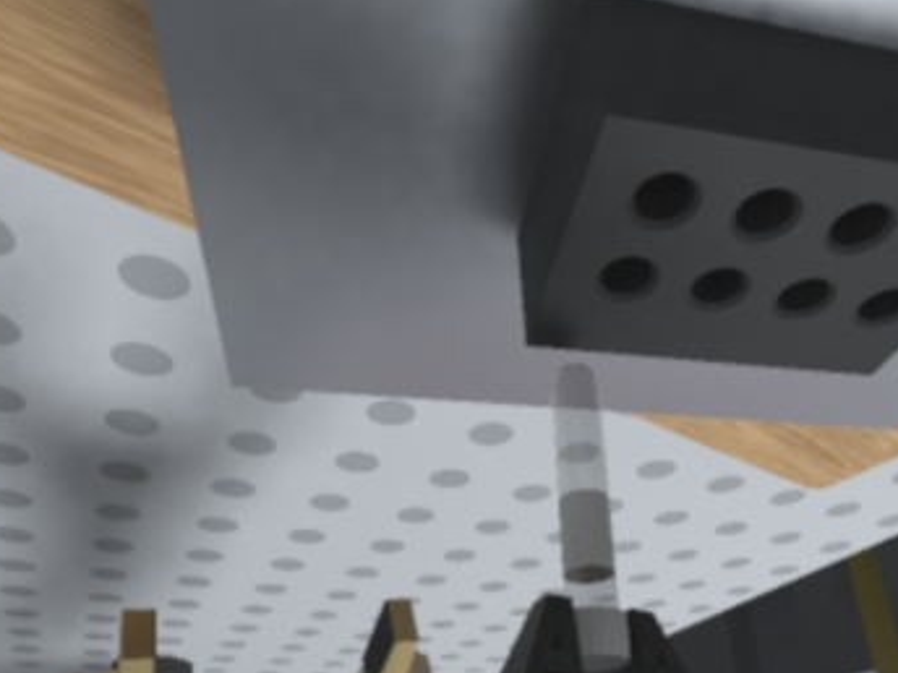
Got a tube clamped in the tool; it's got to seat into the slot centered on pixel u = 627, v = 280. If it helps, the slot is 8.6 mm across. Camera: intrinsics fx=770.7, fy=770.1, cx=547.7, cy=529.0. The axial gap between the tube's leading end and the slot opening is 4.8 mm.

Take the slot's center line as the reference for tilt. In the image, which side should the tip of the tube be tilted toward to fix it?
Left
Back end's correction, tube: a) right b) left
a
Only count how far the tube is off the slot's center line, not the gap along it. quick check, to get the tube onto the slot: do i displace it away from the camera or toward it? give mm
toward the camera, 14.3 mm
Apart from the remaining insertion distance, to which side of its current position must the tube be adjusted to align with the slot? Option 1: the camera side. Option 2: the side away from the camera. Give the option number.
1
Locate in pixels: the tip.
(573, 368)
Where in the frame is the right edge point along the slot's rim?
(654, 275)
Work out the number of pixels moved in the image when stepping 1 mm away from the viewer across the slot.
4.3
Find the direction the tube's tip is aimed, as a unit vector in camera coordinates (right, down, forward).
[-0.05, -0.91, 0.41]
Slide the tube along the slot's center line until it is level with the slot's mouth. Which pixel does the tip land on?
(571, 345)
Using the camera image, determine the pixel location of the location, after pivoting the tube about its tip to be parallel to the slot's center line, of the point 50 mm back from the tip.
(605, 652)
